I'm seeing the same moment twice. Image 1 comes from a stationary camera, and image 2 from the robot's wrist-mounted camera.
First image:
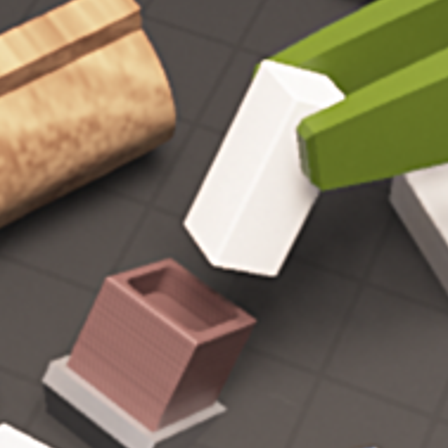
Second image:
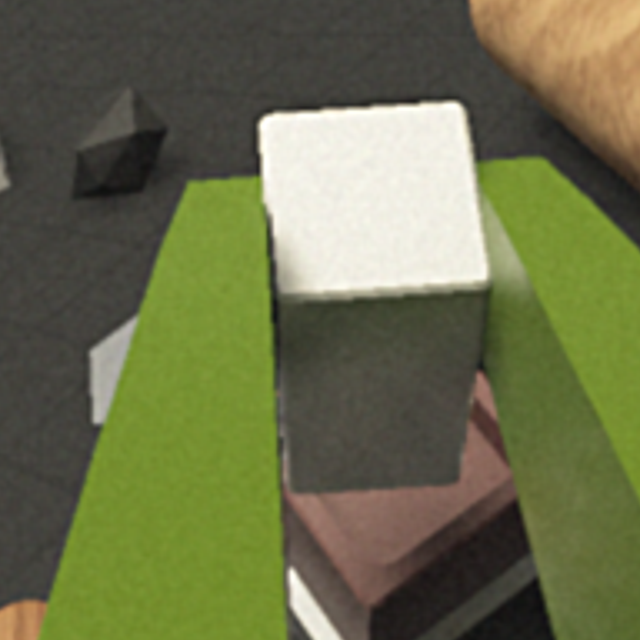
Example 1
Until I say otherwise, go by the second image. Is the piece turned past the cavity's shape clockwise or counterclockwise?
clockwise
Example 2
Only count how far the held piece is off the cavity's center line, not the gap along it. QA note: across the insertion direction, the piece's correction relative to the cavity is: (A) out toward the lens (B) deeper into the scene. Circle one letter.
B
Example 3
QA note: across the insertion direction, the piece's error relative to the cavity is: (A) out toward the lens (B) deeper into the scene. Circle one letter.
A
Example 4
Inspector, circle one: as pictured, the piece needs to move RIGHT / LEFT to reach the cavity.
Right
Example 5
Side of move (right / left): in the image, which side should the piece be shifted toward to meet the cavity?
Right
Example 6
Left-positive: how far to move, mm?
-2.6 mm
